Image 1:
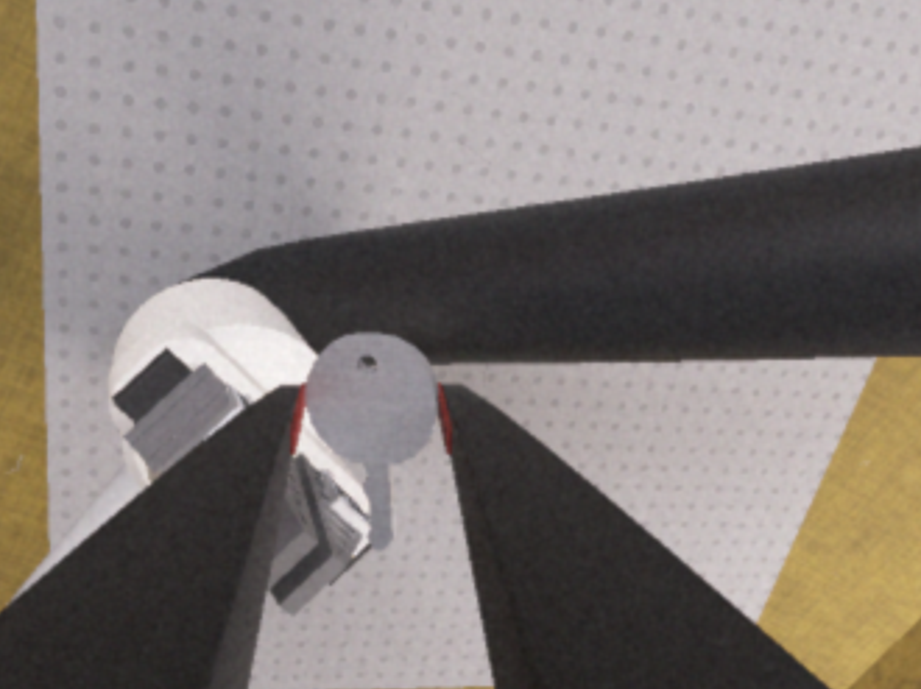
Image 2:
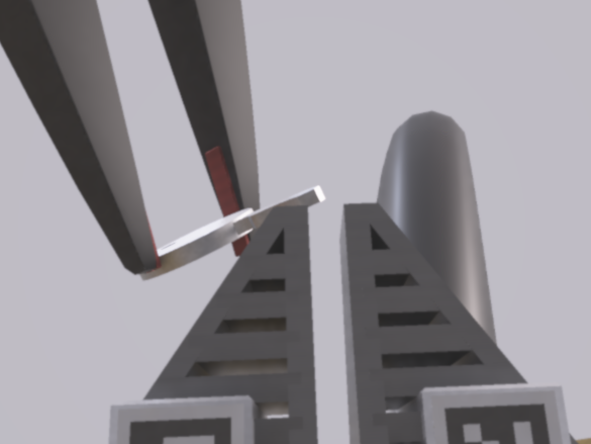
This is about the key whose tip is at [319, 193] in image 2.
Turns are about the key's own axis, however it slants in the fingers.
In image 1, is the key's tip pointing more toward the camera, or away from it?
Away
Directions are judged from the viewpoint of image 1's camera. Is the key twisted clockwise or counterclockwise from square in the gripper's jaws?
Clockwise
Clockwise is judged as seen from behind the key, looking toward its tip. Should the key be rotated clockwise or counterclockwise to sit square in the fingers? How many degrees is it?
16° counterclockwise
